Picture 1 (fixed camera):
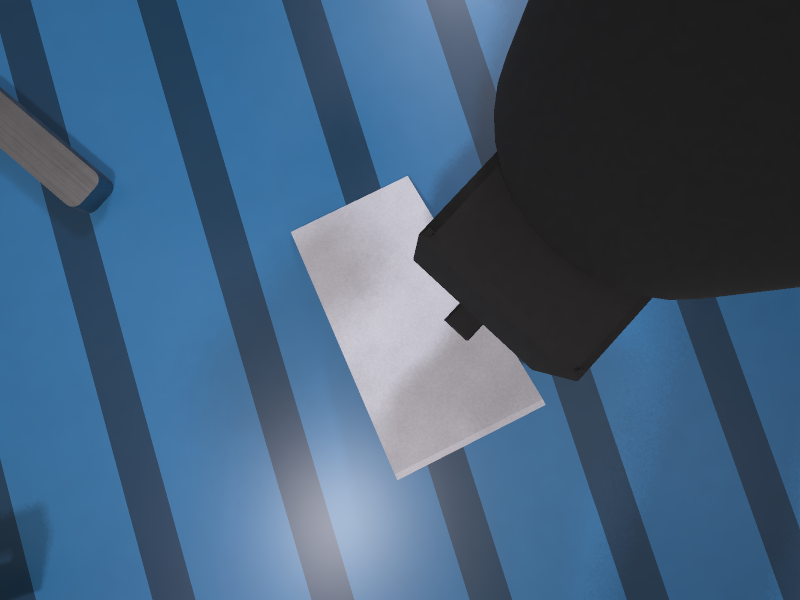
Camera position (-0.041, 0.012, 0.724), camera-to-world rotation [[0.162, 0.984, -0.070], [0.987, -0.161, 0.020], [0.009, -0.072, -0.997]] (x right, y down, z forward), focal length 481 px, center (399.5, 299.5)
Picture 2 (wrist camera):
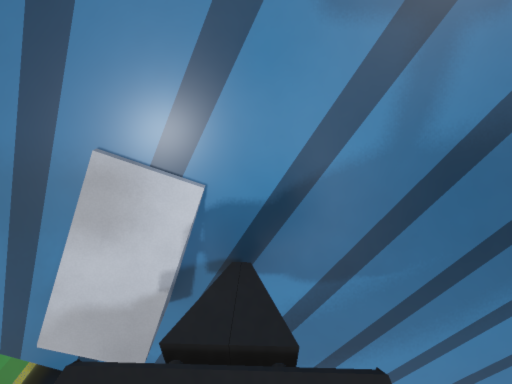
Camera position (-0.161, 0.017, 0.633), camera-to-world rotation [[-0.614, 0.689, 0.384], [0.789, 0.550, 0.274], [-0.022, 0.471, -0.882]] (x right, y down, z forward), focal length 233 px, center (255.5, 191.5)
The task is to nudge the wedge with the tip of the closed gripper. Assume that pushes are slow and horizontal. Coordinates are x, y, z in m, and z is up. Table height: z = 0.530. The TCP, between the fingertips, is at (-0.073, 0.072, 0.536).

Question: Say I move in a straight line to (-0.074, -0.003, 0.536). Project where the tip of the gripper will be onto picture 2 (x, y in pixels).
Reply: (119, 199)

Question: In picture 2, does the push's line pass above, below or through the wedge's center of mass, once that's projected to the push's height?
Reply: Above it

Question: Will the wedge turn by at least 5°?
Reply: Yes

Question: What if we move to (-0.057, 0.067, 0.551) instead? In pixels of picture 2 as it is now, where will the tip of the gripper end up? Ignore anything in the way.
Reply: (214, 303)

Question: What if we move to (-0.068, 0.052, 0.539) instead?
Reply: (206, 262)

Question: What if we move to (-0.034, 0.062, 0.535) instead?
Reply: (192, 296)

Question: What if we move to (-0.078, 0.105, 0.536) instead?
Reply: (290, 290)

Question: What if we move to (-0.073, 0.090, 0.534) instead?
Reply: (265, 281)
